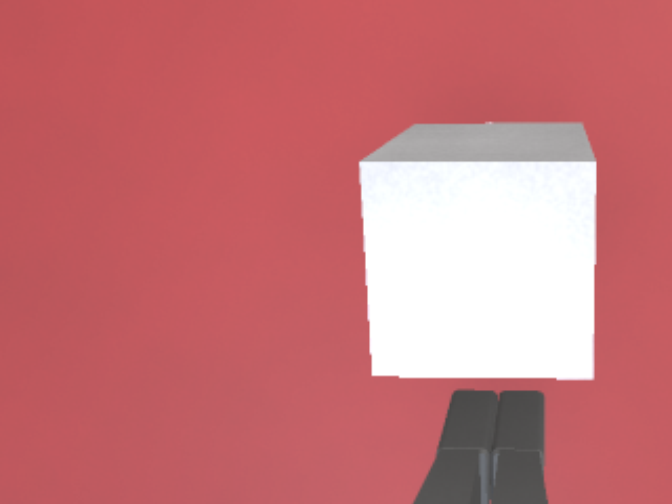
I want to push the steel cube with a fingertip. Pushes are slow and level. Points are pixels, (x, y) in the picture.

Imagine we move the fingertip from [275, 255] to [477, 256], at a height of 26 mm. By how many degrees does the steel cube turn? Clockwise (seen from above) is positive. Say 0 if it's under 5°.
0
